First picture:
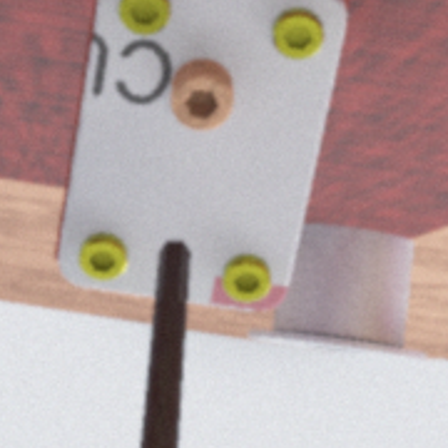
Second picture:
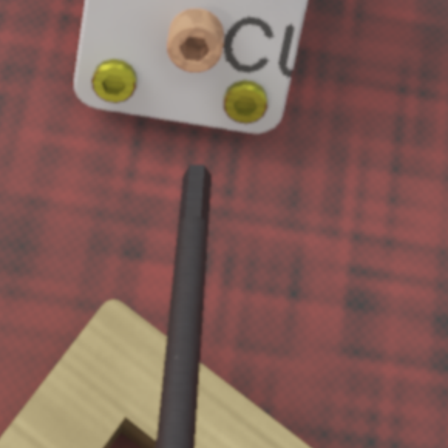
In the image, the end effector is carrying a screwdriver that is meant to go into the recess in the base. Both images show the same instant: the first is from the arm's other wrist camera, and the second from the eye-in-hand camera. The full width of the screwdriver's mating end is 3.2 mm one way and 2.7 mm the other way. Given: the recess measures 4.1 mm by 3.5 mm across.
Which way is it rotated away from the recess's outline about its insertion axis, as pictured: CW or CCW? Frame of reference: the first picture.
CCW
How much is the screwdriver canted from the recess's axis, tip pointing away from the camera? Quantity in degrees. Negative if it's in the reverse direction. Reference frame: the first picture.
-1.4
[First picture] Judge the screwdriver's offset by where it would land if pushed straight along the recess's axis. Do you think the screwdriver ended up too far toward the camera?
No
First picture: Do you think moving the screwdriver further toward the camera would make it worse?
No
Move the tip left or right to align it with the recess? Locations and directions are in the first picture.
Right
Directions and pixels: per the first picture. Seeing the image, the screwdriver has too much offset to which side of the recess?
The left
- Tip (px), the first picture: (175, 250)
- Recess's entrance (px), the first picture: (201, 104)
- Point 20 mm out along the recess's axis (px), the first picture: (198, 190)
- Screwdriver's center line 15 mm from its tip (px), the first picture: (167, 347)
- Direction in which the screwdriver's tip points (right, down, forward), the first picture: [0.00, -0.37, 0.93]
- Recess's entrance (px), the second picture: (194, 49)
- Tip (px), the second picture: (197, 174)
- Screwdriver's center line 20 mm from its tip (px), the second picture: (187, 291)
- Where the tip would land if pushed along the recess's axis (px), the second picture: (210, 43)
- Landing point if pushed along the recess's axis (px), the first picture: (184, 111)
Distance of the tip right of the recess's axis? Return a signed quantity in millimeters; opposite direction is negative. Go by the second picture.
2
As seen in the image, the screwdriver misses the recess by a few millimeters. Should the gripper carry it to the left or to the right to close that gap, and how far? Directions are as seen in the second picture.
To the left, 2 mm
